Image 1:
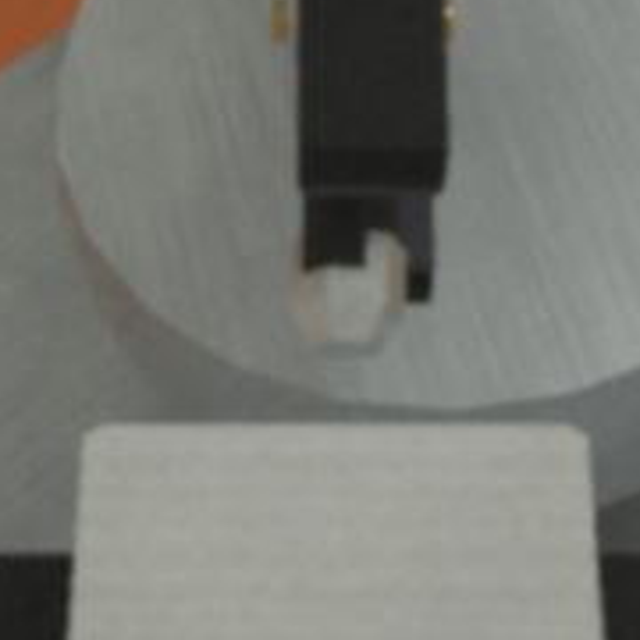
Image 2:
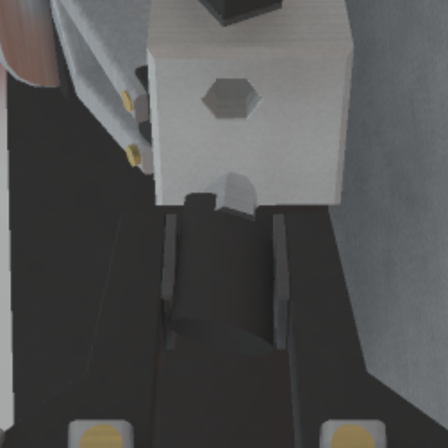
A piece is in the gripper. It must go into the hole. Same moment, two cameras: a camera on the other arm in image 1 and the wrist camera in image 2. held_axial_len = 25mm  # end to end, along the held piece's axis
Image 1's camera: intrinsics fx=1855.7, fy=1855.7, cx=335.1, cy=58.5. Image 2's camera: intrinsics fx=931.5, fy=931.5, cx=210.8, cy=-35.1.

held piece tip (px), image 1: (345, 350)
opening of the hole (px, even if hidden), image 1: (232, 475)
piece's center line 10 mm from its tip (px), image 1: (350, 222)
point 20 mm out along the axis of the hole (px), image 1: (239, 219)
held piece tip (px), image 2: (232, 183)
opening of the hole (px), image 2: (232, 99)
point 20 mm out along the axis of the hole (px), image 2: (233, 197)
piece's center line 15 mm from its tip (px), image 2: (225, 267)
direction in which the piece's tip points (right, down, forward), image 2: [0.08, -0.57, 0.82]
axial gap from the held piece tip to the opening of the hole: 9 mm
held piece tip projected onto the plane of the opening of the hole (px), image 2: (232, 139)
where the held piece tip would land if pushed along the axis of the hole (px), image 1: (346, 475)
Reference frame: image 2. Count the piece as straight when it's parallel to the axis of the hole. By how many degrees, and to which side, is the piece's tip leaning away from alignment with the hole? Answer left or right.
4.2 degrees, right
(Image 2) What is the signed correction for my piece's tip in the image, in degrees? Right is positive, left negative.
-4.2°
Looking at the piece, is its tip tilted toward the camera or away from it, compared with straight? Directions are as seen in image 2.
toward
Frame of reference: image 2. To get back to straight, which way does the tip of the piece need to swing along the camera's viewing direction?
Away from the camera
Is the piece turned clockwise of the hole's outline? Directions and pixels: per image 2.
Yes.
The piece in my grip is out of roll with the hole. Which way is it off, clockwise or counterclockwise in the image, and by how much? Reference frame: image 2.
Clockwise, by 20.0°.
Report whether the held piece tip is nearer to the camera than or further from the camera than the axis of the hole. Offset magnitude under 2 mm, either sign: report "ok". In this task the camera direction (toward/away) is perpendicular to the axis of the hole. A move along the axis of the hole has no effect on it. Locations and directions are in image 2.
further
